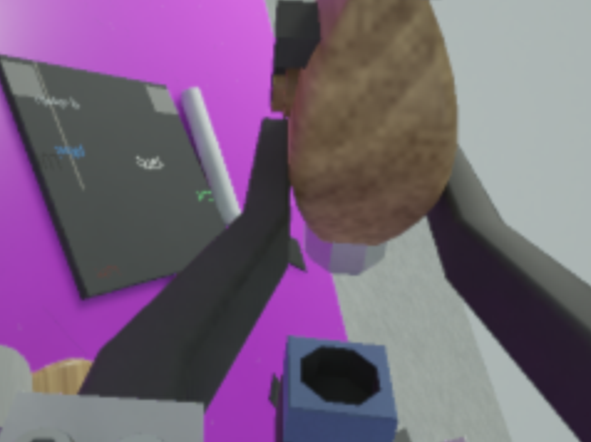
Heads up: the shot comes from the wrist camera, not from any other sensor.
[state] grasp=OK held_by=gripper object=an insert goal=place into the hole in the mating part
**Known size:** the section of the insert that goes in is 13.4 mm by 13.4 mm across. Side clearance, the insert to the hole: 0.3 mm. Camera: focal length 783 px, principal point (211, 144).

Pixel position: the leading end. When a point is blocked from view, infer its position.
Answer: (342, 252)
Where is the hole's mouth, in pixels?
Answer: (339, 374)
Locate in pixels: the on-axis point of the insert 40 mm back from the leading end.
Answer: (375, 40)
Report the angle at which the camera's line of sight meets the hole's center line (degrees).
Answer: 48°
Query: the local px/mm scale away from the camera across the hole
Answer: 3.9
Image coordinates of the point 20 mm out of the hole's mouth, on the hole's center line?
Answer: (357, 284)
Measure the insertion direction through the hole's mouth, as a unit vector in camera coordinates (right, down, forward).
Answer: [-0.07, 0.88, 0.46]
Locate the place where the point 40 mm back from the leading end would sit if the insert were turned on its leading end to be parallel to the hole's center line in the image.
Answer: (382, 32)
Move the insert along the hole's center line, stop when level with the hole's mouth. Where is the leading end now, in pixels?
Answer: (325, 346)
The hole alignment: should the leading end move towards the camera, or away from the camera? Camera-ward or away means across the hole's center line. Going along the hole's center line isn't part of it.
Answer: Towards
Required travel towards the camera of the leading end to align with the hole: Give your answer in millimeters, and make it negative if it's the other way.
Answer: 6.4
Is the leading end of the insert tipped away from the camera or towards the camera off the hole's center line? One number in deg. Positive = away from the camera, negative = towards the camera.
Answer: 5
